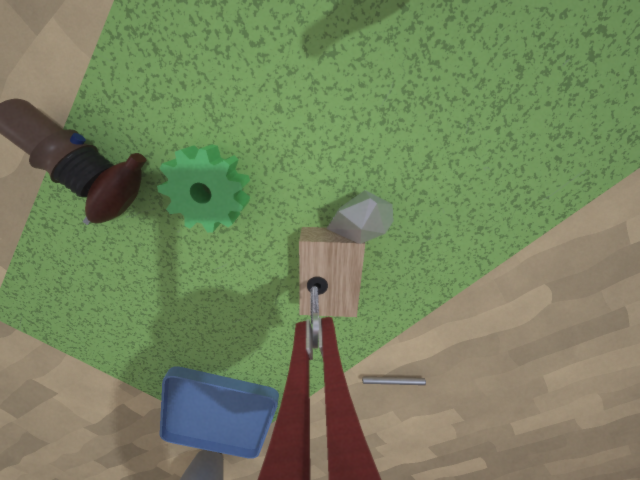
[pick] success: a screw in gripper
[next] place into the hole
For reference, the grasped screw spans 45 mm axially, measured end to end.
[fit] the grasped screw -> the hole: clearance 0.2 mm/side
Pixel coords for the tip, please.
(314, 289)
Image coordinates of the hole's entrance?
(317, 286)
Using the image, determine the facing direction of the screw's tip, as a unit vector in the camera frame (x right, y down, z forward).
[-0.01, -0.45, 0.89]
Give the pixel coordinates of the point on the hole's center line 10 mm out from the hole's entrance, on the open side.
(316, 295)
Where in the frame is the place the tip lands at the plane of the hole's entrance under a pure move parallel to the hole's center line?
(314, 279)
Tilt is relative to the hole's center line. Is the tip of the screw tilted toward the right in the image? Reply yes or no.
no
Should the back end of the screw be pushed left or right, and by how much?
Left, 3°
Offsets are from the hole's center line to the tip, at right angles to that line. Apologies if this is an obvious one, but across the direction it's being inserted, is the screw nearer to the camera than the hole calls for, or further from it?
nearer
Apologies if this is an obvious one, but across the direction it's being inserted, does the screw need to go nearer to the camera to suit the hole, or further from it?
further
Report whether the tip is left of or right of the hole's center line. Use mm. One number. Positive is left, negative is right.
+2.0
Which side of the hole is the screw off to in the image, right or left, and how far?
Left, 2.0 mm
